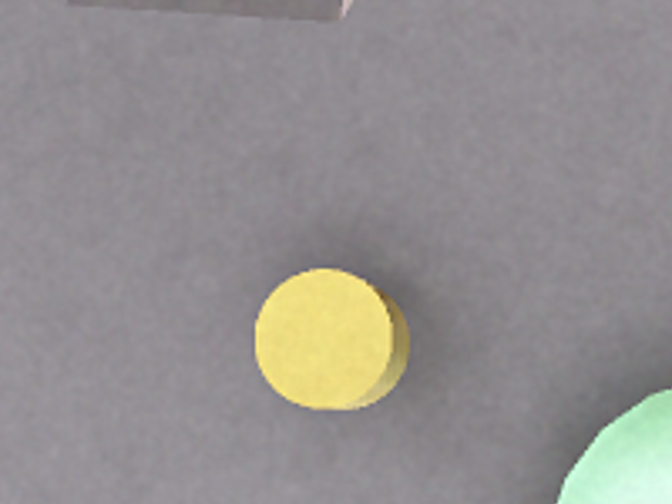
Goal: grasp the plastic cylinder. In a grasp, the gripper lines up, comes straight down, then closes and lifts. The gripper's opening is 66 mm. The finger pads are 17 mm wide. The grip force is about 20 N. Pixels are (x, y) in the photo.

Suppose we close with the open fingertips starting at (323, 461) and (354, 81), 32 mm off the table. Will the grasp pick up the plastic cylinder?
Yes.
